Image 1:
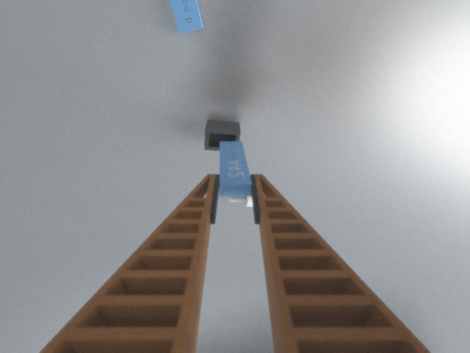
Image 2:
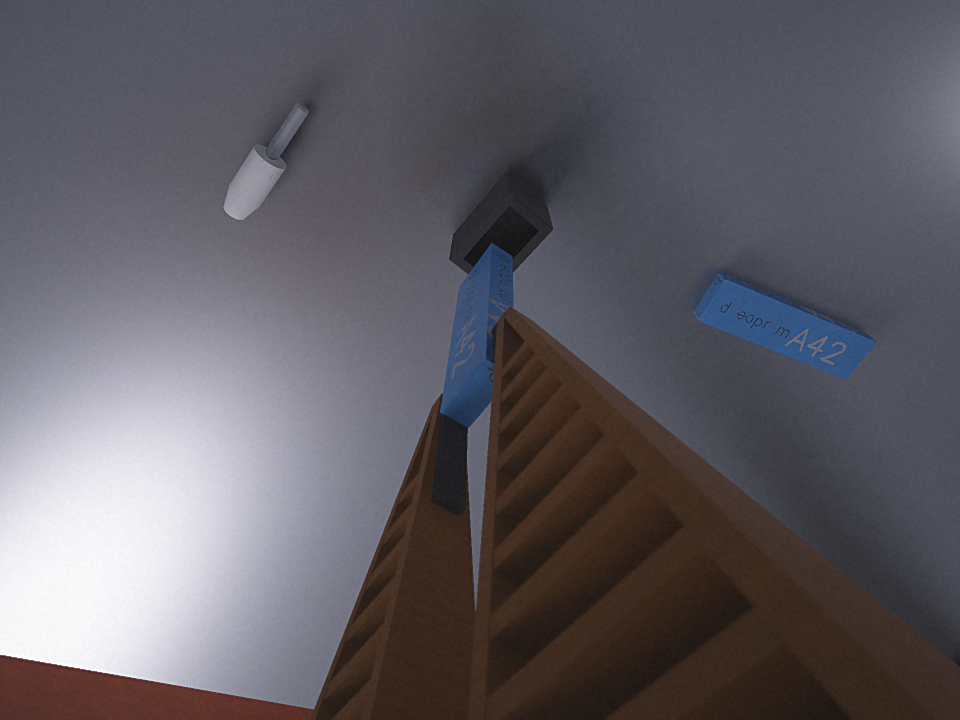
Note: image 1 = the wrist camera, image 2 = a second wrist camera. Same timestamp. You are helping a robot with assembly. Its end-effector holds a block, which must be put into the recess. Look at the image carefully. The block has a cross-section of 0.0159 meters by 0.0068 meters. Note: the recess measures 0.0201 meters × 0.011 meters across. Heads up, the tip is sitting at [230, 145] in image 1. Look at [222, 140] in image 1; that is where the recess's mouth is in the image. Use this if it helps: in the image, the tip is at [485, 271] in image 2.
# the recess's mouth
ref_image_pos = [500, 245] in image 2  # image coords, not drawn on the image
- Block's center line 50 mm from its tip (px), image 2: [478, 368]
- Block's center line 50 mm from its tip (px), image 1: [234, 181]
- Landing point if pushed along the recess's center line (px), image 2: [485, 261]
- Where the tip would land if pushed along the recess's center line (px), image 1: [230, 141]

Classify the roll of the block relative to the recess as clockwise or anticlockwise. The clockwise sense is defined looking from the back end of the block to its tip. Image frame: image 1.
Anticlockwise

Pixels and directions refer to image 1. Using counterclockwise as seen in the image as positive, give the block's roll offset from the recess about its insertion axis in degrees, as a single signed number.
6
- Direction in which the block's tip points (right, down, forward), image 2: [0.03, -0.52, 0.85]
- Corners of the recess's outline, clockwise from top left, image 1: [208, 132], [236, 135], [234, 148], [208, 146]

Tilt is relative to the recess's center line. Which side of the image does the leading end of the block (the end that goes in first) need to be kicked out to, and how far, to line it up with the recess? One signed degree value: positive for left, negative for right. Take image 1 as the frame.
-2°

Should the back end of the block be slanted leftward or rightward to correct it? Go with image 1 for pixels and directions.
It should be slanted leftward.
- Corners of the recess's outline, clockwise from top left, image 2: [509, 205], [538, 230], [492, 281], [463, 258]
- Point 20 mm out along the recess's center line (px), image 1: [221, 151]
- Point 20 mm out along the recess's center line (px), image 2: [501, 271]
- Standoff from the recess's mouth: 8 mm

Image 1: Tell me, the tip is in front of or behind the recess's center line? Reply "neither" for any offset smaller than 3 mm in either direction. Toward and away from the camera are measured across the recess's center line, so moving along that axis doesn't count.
neither

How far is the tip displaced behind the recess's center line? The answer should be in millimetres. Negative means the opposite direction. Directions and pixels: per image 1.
1

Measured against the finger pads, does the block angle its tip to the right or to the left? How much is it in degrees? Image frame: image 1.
Left, 3 degrees

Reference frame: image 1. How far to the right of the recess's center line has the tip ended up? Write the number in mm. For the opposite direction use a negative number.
6

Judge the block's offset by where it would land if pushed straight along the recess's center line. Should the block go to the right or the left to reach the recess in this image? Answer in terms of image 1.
The left
